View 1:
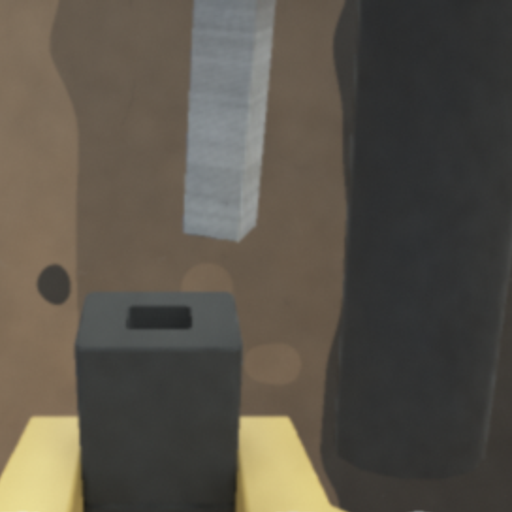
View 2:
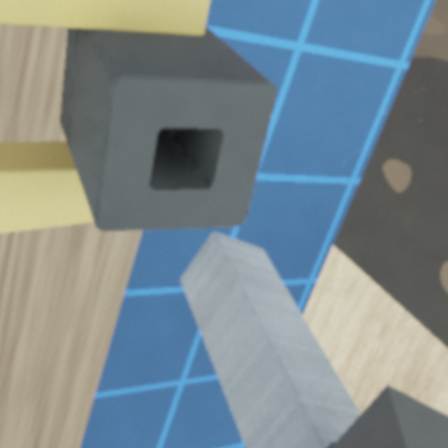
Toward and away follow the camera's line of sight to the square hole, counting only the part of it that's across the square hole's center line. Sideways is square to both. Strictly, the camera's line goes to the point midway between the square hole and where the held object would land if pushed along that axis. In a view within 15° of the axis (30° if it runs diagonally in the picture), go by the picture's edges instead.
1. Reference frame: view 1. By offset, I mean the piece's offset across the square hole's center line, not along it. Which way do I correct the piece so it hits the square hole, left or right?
left
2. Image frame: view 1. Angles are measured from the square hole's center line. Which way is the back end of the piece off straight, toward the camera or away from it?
Toward the camera, by 2.3°.
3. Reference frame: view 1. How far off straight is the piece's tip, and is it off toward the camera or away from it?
2.3°, away from the camera
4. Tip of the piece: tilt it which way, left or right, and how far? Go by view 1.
2.1° to the right
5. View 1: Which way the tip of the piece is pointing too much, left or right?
It points too much to the left.
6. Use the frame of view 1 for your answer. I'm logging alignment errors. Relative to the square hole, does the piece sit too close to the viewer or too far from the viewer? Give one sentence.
It sits too far from the viewer.
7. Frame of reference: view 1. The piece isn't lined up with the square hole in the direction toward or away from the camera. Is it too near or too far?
Too far
